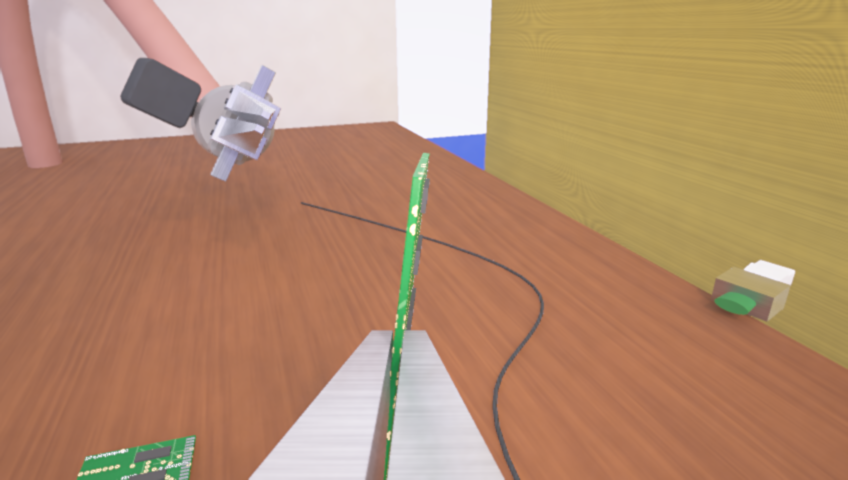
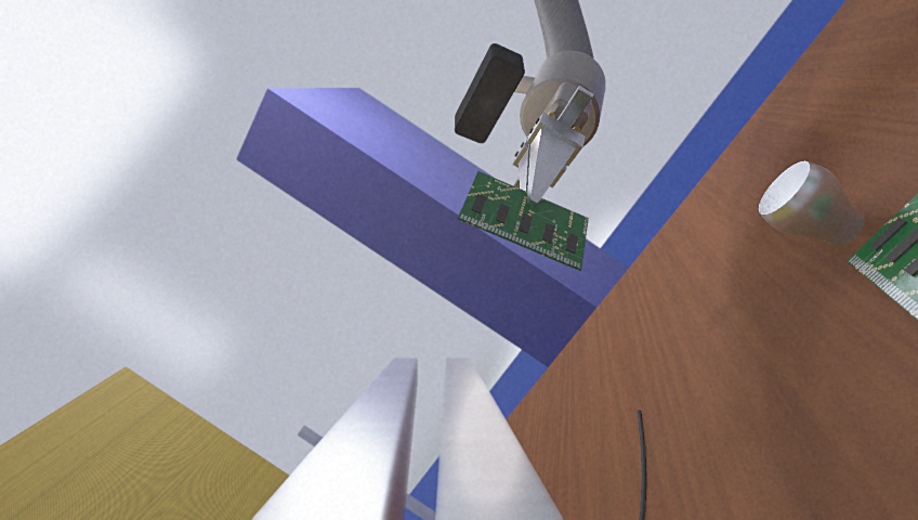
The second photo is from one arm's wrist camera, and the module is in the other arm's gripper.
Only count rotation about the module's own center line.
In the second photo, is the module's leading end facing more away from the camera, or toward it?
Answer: toward
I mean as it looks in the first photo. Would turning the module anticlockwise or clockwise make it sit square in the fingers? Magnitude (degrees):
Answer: 7° anticlockwise
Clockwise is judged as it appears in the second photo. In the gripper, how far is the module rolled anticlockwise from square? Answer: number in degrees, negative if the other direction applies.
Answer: 7
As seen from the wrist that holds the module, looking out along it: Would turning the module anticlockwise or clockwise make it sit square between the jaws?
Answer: anticlockwise
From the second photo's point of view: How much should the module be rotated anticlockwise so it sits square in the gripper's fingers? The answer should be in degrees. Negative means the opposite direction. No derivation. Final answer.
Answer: -7
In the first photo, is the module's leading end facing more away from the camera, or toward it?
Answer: away
